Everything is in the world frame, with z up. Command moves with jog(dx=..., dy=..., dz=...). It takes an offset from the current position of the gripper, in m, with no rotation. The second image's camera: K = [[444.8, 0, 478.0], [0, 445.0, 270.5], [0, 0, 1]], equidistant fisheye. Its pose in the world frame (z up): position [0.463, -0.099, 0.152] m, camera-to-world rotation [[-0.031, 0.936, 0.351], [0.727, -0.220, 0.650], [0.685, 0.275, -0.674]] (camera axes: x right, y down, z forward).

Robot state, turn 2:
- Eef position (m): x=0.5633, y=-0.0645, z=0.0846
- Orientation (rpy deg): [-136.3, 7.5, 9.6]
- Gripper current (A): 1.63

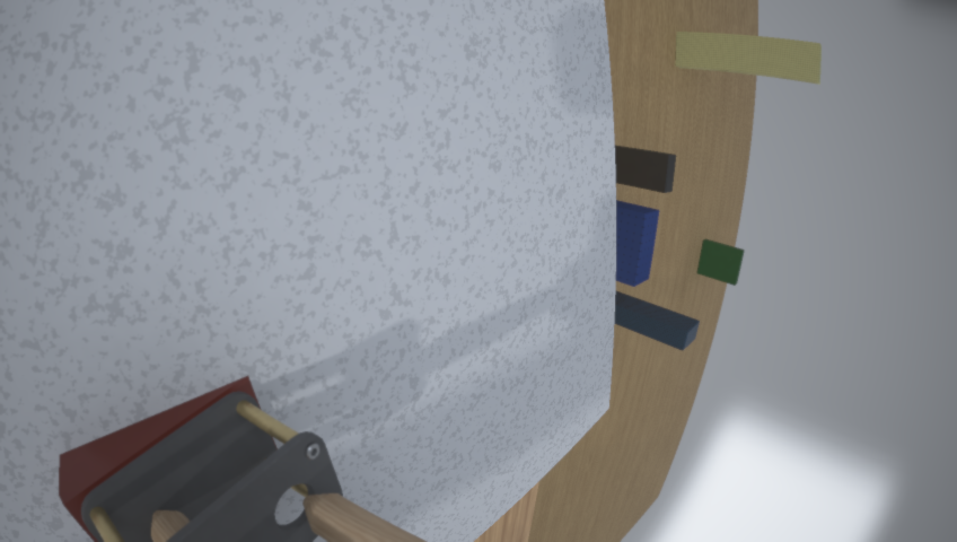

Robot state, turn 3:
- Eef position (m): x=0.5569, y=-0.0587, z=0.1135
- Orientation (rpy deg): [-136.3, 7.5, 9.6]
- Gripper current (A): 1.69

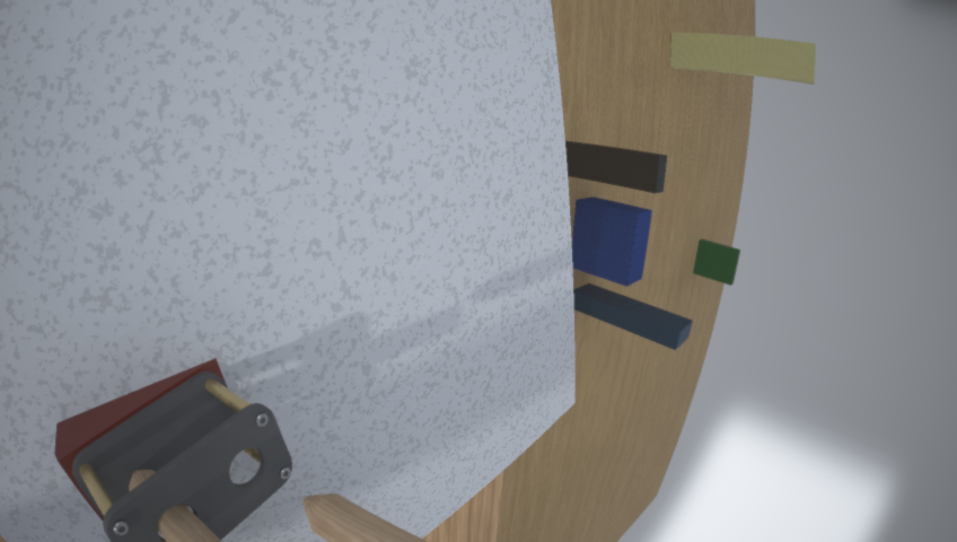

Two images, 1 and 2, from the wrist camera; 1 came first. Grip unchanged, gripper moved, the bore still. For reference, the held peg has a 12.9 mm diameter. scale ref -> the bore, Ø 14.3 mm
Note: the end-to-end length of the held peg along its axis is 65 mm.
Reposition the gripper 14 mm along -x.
jog(dx=-0.0140, dy=0.0000, dz=0.0000)
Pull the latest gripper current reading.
1.69 A
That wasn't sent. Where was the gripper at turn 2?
x=0.5633, y=-0.0645, z=0.0846
